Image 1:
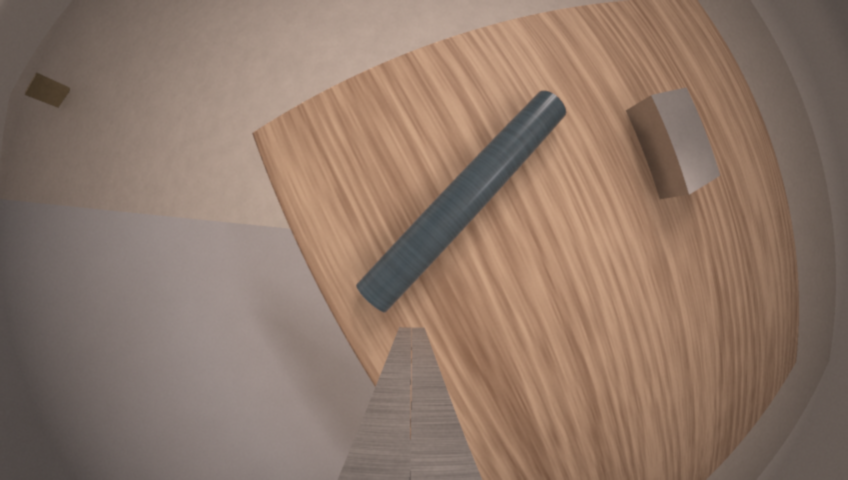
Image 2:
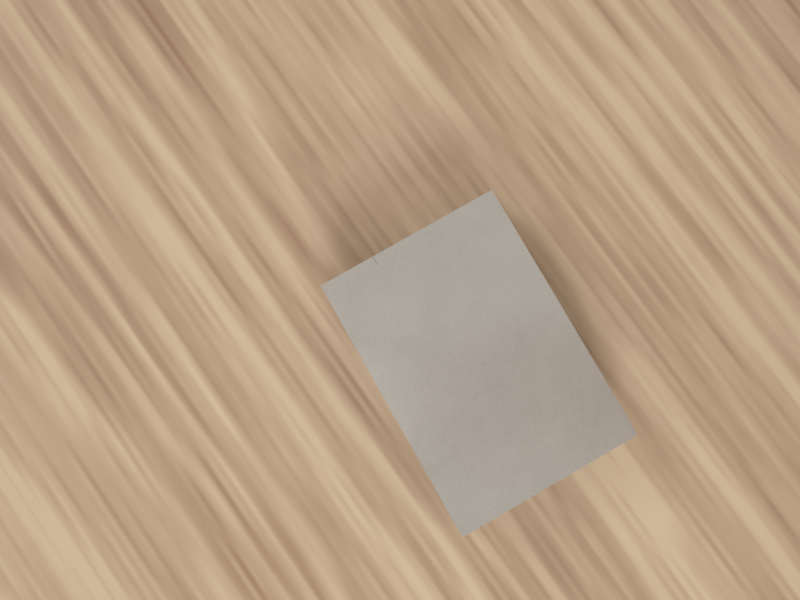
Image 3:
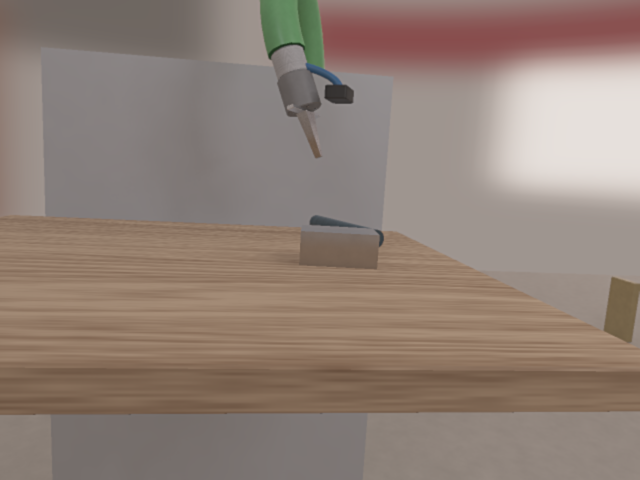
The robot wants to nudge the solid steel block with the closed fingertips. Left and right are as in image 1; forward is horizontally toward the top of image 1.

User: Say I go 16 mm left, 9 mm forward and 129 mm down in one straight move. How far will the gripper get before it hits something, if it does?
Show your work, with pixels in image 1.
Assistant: Path of the gripper's tip: (411, 339) to (391, 271)
Height above the table: 135 mm to 6 mm
After 106 mm, a finger hits the rod at (388, 284).
Answer: About 106 mm
